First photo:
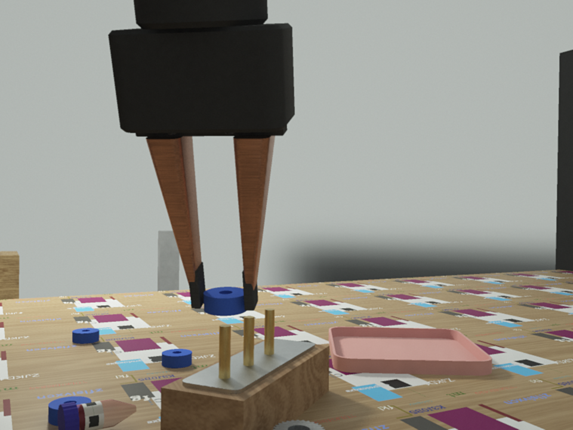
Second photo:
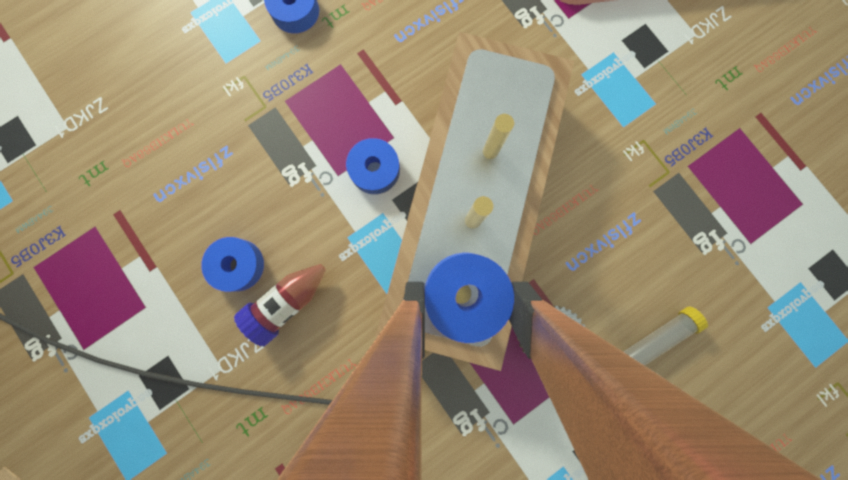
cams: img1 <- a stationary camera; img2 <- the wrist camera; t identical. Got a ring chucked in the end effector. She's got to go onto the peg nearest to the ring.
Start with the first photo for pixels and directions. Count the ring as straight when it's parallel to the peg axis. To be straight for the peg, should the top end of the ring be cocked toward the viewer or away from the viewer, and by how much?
Away from the viewer, 7°
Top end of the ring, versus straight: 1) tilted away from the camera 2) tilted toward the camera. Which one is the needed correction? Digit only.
1
